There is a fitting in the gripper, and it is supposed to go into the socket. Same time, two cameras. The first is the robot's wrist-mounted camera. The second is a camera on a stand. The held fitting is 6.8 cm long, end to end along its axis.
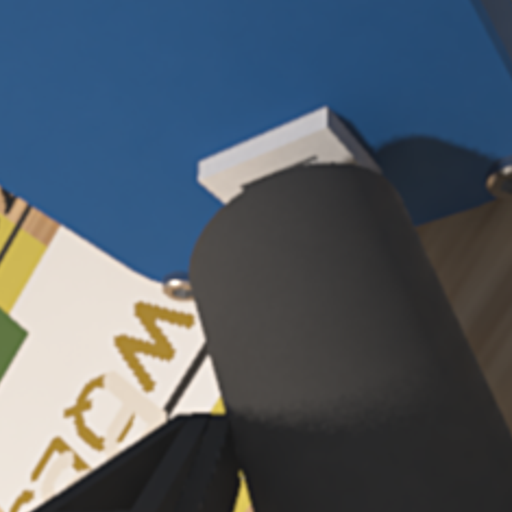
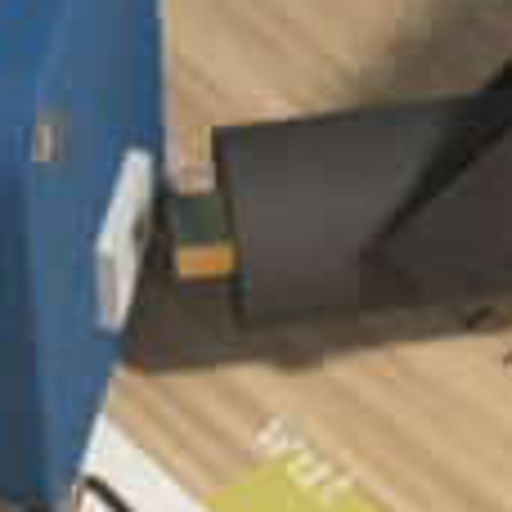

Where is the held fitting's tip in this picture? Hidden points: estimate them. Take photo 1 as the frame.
[281, 212]
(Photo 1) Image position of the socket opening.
[290, 185]
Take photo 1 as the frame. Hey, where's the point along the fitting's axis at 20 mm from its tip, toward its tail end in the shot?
[327, 338]
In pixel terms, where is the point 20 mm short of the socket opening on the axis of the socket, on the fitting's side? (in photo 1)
[285, 331]
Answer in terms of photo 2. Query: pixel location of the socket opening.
[134, 241]
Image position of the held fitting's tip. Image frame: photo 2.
[171, 237]
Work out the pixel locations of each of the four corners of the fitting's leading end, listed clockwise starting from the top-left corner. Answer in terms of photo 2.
[164, 197], [175, 249], [177, 276], [166, 224]
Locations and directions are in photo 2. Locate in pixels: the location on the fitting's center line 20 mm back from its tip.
[325, 216]
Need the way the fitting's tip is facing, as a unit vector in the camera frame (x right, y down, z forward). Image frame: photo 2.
[-0.98, 0.15, -0.10]
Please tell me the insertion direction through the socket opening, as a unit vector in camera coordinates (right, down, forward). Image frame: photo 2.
[-0.98, -0.16, 0.09]
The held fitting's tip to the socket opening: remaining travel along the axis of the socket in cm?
0.48 cm
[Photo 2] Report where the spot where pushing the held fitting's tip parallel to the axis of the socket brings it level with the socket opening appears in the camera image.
[134, 231]
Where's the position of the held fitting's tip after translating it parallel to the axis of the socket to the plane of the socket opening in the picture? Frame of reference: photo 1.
[282, 177]
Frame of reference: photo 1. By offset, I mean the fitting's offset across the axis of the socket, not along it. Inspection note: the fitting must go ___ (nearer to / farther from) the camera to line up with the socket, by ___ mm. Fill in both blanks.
Farther from, 1.5 mm
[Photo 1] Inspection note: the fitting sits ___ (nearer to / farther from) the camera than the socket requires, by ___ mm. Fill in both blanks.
Nearer to, 1.5 mm
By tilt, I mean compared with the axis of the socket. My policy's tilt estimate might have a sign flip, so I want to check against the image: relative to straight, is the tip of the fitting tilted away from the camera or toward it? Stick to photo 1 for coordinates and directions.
The tip is tilted away from the camera.
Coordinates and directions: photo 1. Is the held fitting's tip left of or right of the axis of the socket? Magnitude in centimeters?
0.10 cm left
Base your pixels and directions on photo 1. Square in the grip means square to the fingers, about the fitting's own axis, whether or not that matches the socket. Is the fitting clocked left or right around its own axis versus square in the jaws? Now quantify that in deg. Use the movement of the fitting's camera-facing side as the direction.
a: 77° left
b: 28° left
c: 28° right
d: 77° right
b
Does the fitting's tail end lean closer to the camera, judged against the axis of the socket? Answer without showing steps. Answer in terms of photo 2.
no
